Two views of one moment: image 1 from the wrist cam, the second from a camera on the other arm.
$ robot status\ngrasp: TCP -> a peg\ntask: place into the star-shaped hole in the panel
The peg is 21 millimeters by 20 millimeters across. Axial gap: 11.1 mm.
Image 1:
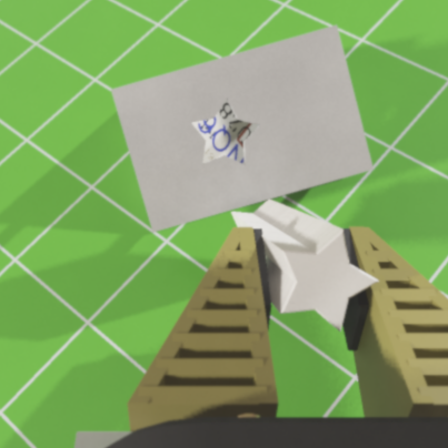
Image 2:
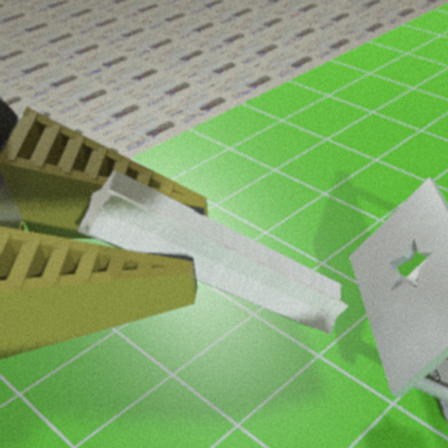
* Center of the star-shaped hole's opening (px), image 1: (225, 134)
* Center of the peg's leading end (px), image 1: (258, 231)
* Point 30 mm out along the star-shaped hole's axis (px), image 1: (233, 131)
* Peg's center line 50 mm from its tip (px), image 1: (289, 254)
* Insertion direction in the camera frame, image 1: [-0.03, -0.11, 0.99]
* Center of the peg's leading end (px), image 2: (330, 310)
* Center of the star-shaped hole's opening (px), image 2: (408, 266)
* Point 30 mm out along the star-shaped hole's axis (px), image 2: (349, 229)
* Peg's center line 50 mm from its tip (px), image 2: (211, 256)
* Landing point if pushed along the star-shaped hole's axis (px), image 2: (352, 321)
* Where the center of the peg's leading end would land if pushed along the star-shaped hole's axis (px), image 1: (253, 227)
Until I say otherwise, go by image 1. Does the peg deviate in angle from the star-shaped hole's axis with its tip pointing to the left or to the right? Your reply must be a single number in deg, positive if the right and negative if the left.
-1.6
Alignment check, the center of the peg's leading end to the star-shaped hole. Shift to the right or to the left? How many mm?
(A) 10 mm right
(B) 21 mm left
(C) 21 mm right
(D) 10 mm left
D
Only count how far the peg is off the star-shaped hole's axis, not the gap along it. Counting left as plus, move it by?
10 mm
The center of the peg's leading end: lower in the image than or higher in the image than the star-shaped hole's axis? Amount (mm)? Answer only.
Lower, 32 mm
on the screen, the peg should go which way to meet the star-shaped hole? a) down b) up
b
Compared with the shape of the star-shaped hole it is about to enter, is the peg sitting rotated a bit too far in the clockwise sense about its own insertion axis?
Yes
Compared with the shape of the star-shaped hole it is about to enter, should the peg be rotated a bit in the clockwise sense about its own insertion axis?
No
